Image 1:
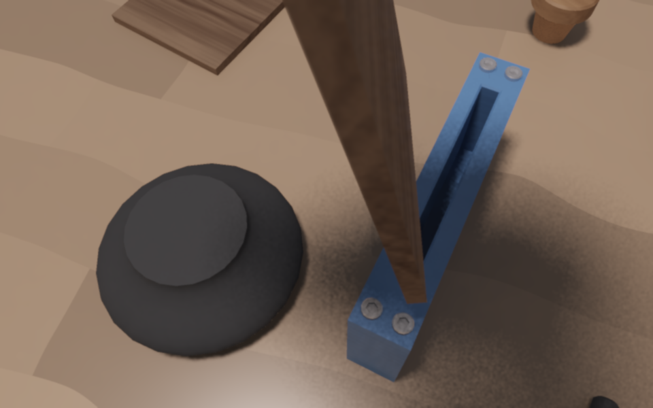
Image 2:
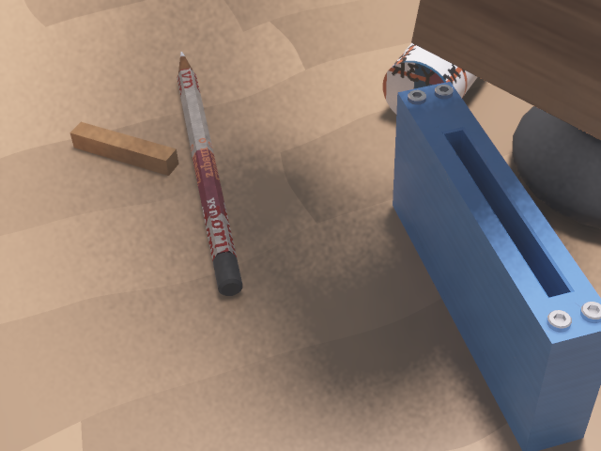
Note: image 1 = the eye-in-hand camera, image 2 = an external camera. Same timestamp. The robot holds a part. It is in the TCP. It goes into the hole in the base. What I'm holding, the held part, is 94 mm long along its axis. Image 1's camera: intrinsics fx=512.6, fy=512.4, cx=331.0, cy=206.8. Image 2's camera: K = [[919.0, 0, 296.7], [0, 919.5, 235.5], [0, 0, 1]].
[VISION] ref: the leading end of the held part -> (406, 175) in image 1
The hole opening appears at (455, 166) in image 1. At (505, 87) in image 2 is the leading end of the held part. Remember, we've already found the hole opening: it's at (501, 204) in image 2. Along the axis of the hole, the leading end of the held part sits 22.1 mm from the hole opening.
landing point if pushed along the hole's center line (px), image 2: (497, 147)
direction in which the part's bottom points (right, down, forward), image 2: [-0.12, 0.80, 0.58]
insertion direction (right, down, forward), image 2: [0.04, 0.71, 0.71]
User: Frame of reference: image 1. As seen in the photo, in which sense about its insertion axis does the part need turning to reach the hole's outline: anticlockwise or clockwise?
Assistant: clockwise
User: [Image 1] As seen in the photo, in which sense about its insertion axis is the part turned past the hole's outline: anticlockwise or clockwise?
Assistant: anticlockwise
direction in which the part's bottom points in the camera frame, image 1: [0.24, 0.45, 0.86]
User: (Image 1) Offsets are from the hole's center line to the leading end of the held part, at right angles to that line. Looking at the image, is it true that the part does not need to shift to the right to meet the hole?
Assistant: No
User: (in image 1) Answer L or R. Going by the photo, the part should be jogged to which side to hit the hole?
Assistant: R
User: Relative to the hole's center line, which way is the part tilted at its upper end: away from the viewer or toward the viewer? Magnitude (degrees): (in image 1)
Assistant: toward, 5°
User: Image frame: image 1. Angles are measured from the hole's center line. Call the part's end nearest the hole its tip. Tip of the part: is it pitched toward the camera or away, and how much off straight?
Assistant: Away, 5°
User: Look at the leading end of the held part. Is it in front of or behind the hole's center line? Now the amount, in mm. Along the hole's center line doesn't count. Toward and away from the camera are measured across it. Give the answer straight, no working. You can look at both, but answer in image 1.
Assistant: in front, 22.0 mm
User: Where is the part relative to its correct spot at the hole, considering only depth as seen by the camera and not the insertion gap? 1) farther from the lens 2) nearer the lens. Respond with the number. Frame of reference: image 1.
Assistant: 2
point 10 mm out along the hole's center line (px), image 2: (506, 177)
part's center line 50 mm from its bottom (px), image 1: (373, 36)
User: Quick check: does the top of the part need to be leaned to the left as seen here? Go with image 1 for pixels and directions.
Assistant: No.
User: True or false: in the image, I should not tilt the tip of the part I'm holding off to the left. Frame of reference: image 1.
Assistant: False
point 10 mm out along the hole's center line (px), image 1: (461, 148)
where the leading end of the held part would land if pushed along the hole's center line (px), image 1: (398, 214)
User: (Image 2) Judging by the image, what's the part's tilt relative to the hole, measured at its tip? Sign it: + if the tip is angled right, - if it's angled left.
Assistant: -7°
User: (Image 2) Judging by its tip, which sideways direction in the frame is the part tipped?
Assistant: Left
